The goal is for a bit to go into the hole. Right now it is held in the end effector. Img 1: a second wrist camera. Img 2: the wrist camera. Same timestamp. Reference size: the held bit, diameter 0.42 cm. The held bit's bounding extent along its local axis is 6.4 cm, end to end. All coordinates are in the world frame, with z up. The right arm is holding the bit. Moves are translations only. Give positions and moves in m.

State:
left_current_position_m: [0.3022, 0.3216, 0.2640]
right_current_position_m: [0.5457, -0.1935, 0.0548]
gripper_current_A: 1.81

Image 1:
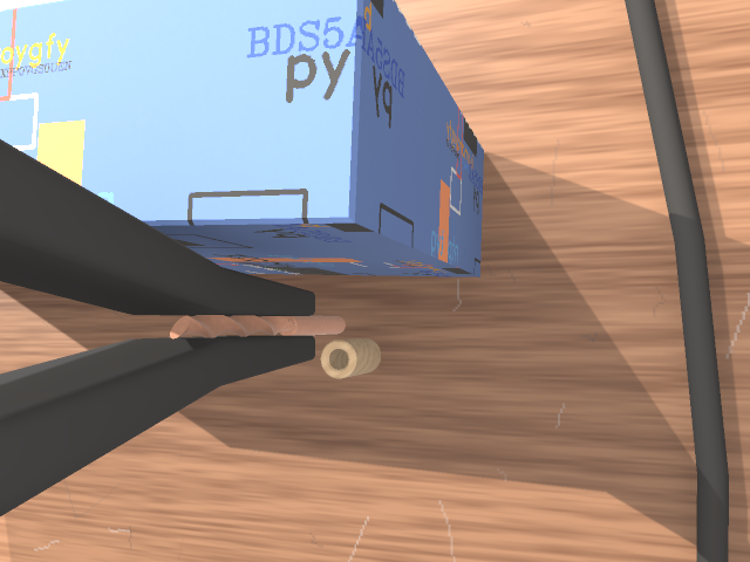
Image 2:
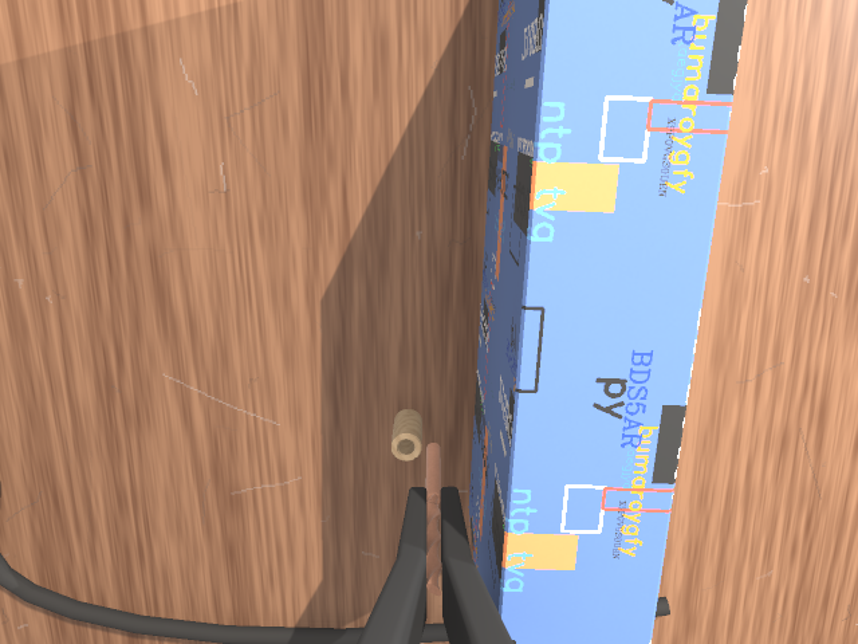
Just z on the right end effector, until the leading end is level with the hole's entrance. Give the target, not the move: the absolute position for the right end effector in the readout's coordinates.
[0.5457, -0.1935, 0.0546]
